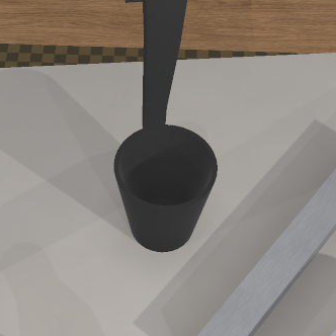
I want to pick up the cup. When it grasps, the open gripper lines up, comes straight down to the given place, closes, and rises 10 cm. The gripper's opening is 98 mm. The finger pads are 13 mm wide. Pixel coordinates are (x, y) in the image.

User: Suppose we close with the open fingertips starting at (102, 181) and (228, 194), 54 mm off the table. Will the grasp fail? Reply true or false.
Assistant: false
